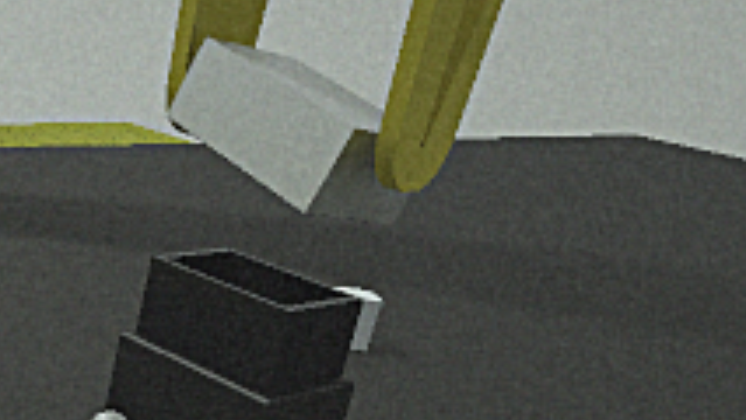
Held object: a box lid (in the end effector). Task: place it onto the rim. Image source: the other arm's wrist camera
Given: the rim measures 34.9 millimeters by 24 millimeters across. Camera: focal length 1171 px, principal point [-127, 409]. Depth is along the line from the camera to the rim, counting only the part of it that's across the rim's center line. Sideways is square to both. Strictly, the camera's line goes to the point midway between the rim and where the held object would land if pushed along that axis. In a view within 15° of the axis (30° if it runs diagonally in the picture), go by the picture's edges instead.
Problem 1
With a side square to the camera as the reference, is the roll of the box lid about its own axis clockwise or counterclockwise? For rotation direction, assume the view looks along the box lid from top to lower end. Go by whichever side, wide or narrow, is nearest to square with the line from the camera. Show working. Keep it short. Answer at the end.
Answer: Across its lower end, its midline runs from [211, 125] to [348, 220]
Square to the camera, that would run from [186, 126] to [369, 215]
So it's rolled about 35° clockwise
Final answer: Clockwise
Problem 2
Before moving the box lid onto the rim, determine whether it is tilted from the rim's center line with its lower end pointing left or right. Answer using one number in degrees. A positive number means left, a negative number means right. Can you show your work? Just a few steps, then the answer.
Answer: Lower end at [276, 170]
10 mm back along its center line: [303, 123]
If it were straight, that would be at [289, 118]
The difference has a component of 14.7 px right
At about 5.49 px/mm, that's 14.7 / 5.49 = 2.7 mm
Its top leans asin(2.7 / 10) = 16° that way, so its lower end points left
Final answer: 16
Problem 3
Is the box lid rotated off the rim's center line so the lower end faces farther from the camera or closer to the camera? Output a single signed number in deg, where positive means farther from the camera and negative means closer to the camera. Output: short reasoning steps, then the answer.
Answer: If it were straight, the box lid would be seen about 80° from end-on
It's seen about 78° from end-on
Its top leans 80 - 78 = 2° closer to the camera, so its lower end points farther from the camera
Final answer: 2
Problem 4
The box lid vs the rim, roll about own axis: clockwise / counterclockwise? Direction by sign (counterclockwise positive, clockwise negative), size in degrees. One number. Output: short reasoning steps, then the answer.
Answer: Across its lower end, its midline runs from [211, 125] to [348, 220]
Matched to the rim, that would run from [208, 125] to [351, 220]
So it's rolled about 3° clockwise
Final answer: -3
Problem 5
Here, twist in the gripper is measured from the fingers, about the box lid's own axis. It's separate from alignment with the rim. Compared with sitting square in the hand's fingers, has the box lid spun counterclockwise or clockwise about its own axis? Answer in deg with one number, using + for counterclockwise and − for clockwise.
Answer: -7
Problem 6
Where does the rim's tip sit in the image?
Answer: [255, 276]
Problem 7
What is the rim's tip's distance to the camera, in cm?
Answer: 25.2 cm
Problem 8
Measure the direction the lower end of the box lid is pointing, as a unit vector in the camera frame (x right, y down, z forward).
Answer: [-0.34, 0.79, 0.50]
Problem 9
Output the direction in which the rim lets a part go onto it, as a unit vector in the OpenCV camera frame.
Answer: [-0.11, 0.91, 0.41]
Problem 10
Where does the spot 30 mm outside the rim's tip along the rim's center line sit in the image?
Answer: [293, 128]
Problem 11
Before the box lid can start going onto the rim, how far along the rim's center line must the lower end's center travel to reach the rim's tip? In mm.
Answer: 22.1 mm
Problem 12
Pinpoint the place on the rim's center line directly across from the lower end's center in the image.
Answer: [282, 169]
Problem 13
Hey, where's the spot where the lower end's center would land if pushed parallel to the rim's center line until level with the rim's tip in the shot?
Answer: [249, 278]
